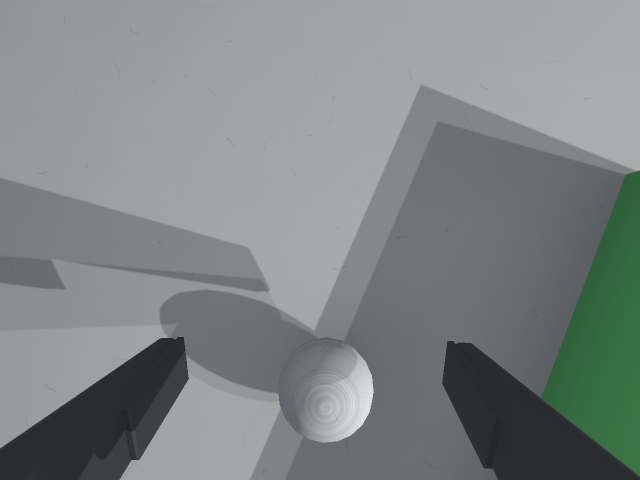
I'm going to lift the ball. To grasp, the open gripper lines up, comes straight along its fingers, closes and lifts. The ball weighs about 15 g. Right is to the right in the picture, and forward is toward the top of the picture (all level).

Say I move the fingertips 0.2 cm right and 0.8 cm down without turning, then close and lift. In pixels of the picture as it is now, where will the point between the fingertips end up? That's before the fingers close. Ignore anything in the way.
(320, 352)

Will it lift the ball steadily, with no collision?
No
